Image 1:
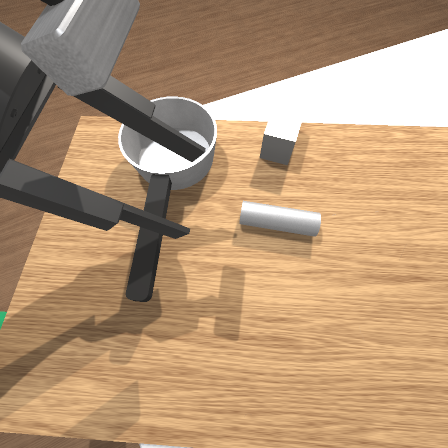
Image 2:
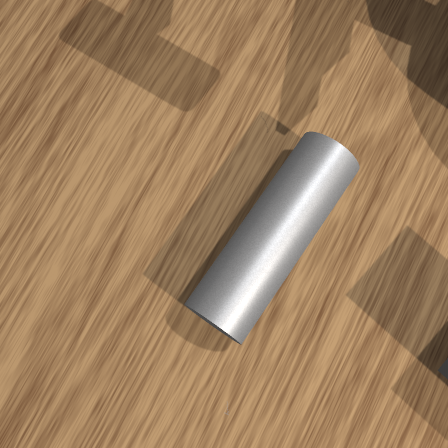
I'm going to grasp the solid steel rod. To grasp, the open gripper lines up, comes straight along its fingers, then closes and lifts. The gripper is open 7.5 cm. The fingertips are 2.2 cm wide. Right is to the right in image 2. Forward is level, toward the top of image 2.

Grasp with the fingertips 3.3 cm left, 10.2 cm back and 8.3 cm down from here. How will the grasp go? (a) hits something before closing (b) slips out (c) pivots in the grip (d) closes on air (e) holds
e
